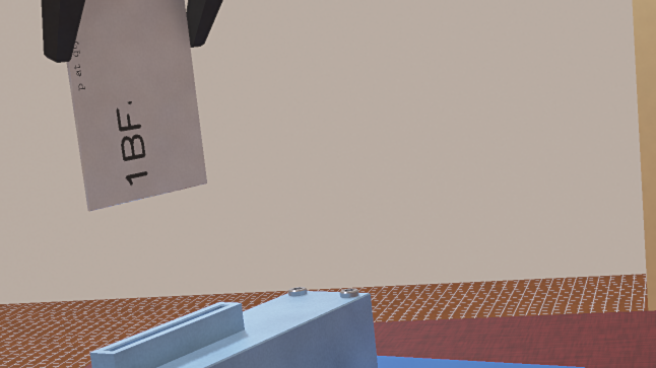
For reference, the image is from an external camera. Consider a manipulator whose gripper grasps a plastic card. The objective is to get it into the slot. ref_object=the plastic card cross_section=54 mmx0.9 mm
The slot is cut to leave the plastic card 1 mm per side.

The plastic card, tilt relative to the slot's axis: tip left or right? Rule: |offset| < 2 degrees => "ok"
ok
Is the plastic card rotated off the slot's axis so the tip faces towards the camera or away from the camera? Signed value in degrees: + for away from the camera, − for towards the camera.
-1
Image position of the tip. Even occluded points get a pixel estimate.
(151, 196)
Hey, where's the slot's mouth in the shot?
(170, 326)
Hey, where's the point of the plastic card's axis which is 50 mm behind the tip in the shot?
(128, 30)
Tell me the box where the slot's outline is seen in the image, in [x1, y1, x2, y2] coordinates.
[104, 304, 228, 350]
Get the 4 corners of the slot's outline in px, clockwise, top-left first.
(104, 350), (221, 304), (228, 304), (112, 350)
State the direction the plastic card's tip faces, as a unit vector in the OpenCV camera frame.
[0.08, 0.97, 0.21]
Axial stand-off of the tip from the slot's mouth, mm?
41.0 mm
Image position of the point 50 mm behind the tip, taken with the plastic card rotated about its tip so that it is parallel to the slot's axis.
(128, 30)
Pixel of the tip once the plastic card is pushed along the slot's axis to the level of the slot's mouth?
(169, 326)
